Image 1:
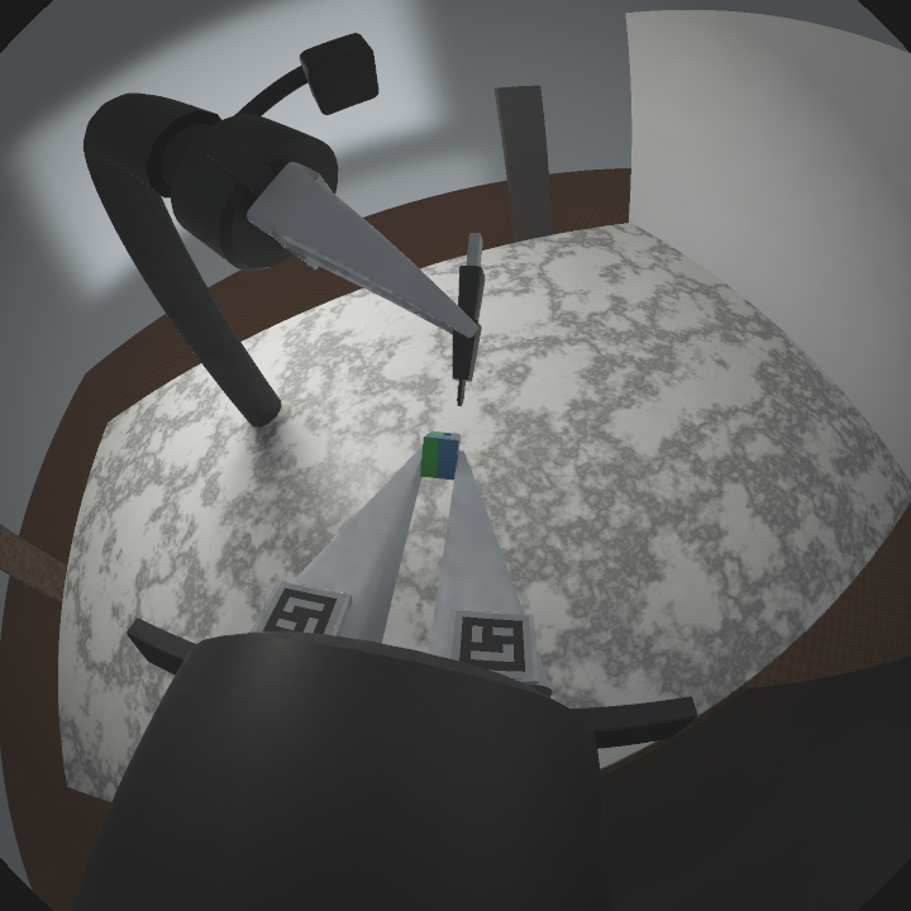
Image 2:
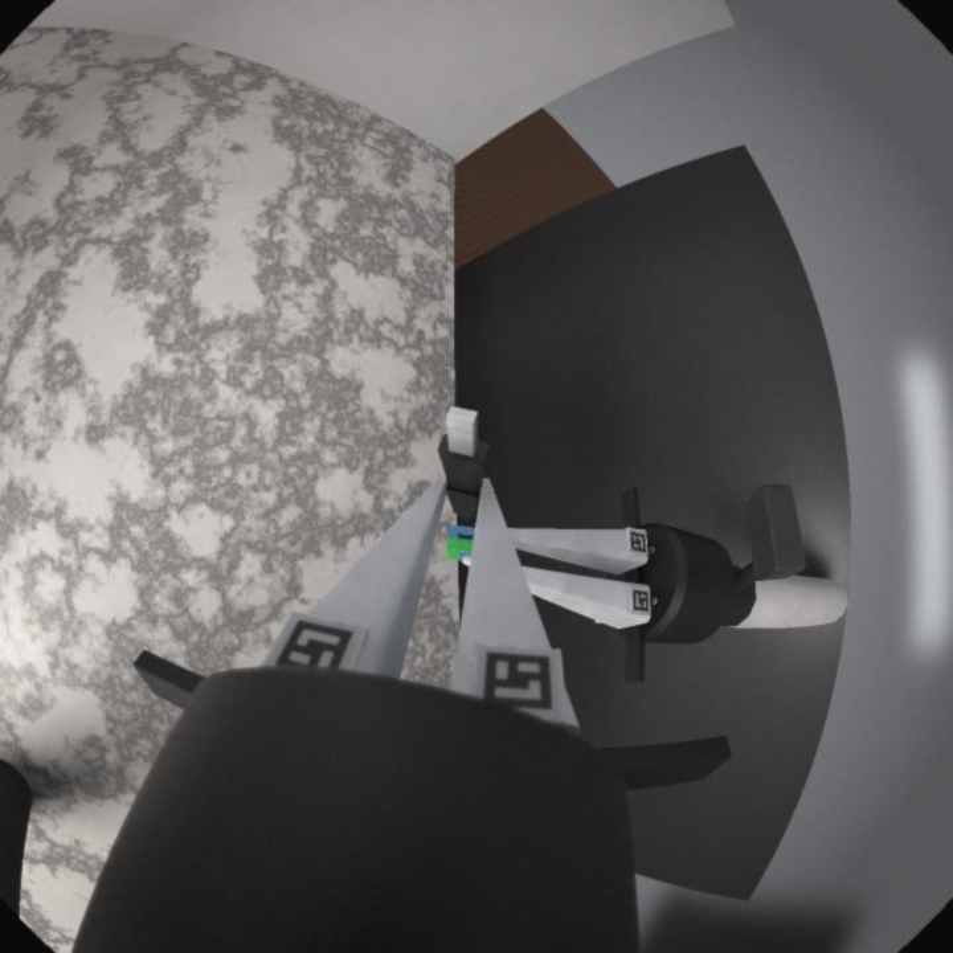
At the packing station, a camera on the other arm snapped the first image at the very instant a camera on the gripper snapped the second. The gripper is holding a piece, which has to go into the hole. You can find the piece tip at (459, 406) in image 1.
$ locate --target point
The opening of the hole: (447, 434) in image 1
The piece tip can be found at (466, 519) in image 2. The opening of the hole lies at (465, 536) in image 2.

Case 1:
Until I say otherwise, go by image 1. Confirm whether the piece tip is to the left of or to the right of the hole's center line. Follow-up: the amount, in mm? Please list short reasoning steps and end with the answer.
Leading end at (459, 406), hole at (447, 434)
Gap along the axis ≈ 12.8 mm
Pushed straight in, it lands at (456, 435)
Its miss has a component of 9.3 px to the right
Scale that way ≈ 2.27 px/mm
Offset = 9.3 / 2.27 = 4.1 mm
So: 4.1 mm right
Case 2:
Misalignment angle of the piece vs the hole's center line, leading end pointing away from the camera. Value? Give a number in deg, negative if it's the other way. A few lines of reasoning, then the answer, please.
If it were straight, the piece would be seen about 89° from end-on
It's seen about 90° from end-on
Its back end leans 90 - 89 = 1° further from the camera, so its leading end points nearer to the camera
So: -1
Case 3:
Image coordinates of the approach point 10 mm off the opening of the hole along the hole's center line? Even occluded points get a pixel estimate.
(449, 411)
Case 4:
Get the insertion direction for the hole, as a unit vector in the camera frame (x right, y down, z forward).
[-0.10, 0.98, 0.15]
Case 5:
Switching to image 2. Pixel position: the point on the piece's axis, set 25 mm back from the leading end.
(465, 495)
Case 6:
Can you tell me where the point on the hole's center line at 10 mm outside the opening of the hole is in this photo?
(465, 528)
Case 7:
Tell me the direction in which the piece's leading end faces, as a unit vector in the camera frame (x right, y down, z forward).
[0.00, 0.50, 0.86]
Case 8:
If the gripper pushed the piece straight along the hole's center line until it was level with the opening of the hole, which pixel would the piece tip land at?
(466, 529)
